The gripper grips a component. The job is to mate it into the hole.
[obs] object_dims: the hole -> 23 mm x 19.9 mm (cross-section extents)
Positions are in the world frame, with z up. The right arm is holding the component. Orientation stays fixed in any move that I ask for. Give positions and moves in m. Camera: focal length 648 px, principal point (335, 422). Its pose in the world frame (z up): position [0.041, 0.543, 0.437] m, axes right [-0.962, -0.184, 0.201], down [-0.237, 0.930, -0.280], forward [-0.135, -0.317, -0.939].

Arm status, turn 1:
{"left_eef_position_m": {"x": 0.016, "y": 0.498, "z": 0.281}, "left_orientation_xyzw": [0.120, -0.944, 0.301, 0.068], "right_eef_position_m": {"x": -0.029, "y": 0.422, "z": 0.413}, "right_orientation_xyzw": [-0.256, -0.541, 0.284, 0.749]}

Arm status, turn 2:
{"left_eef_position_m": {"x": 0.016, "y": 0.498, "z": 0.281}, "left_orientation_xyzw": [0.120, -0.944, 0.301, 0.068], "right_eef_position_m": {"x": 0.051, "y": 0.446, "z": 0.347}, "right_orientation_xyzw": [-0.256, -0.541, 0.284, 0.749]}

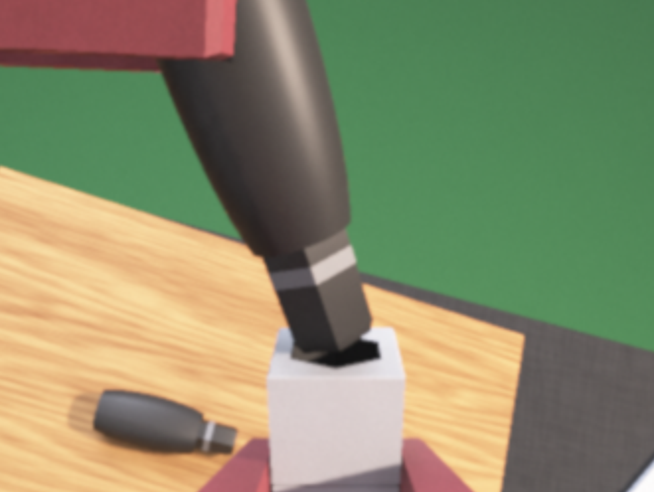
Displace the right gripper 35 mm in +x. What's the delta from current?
{"x": 0.035, "y": 0.000, "z": 0.000}
